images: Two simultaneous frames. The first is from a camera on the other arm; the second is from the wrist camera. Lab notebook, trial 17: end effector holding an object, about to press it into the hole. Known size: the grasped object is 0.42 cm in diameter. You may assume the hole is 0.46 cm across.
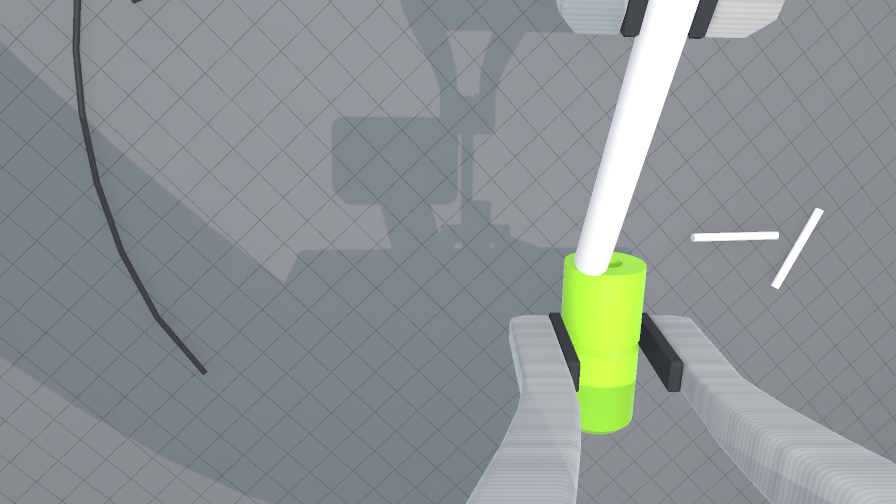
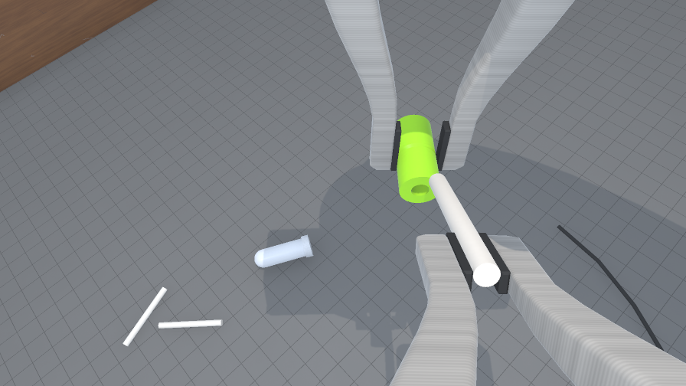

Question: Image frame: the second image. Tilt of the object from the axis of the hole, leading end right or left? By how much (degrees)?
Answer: Left, 5.6°
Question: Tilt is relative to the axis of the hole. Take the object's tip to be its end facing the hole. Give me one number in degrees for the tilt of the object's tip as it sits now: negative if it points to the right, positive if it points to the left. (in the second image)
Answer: +5.6°
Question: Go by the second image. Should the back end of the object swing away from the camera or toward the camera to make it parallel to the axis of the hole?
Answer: Away
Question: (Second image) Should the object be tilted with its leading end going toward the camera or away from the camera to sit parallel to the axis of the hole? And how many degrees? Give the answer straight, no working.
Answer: Toward, 31.3°
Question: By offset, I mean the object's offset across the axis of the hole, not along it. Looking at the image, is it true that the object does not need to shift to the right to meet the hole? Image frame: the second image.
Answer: Yes
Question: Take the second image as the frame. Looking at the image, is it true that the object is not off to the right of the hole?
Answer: No
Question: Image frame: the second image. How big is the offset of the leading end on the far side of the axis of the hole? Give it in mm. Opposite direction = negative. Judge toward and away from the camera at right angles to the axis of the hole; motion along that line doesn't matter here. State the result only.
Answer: -4.9
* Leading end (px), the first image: (591, 262)
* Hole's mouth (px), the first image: (604, 262)
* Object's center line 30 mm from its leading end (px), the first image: (657, 47)
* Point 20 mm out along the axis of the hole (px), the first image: (616, 111)
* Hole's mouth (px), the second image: (420, 190)
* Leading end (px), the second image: (437, 181)
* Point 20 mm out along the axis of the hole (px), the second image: (429, 257)
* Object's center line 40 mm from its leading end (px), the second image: (477, 257)
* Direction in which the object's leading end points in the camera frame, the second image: [0.02, -0.33, 0.94]
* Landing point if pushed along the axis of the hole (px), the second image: (436, 175)
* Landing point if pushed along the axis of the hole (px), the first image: (590, 276)
